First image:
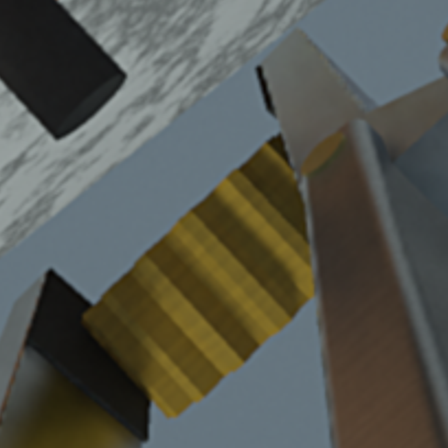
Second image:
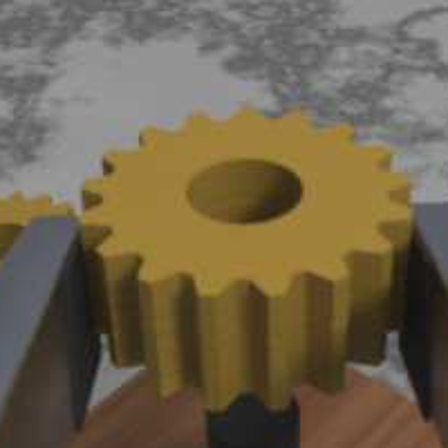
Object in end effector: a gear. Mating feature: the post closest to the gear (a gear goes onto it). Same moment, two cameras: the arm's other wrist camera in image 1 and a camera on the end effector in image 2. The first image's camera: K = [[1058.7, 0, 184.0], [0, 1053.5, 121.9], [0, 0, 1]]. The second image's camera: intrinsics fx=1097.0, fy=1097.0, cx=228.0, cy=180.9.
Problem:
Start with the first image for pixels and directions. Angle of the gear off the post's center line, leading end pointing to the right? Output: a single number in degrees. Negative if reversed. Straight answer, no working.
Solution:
0
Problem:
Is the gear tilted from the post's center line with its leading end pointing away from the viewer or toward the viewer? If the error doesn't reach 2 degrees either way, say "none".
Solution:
none
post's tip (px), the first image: x=91, y=107
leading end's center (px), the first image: x=193, y=217
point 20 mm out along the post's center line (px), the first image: x=188, y=211
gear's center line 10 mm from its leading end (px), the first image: x=243, y=270
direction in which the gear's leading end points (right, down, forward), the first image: [-0.68, -0.72, 0.12]
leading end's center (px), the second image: x=248, y=299
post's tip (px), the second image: x=252, y=412
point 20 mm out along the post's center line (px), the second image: x=248, y=305
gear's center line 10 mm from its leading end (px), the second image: x=246, y=239
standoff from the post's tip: 21.1 mm
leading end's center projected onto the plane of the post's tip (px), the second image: x=252, y=412
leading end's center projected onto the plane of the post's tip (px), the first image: x=91, y=107
